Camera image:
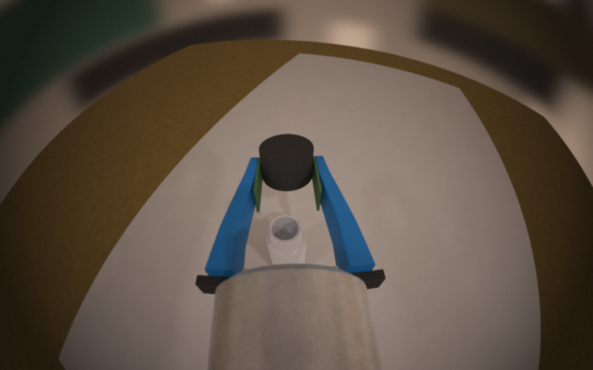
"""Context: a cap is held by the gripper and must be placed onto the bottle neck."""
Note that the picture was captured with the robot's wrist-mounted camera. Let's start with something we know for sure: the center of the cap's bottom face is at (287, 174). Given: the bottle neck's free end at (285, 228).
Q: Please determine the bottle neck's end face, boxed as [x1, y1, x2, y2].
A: [269, 214, 300, 242]

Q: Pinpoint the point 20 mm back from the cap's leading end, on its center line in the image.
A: (286, 152)

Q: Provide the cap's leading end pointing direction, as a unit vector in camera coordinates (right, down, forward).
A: [0.01, 0.75, 0.67]

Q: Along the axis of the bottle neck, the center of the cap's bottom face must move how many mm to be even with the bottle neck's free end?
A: 73.7 mm

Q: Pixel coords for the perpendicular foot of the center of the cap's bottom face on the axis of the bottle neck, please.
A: (280, 178)

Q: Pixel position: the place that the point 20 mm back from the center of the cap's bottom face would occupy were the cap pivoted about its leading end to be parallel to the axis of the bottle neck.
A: (286, 154)

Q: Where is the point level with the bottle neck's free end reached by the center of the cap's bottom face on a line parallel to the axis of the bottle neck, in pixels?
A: (290, 224)

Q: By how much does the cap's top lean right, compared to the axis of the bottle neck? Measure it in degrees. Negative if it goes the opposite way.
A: 1

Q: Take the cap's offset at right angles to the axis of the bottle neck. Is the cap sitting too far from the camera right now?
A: Yes

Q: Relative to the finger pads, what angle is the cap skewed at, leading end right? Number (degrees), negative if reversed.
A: 1

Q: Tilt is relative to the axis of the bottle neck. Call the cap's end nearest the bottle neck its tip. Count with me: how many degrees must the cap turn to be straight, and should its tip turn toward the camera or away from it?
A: 7 degrees, away from the camera.

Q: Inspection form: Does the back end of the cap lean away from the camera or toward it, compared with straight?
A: The back end leans 7° away from the camera.
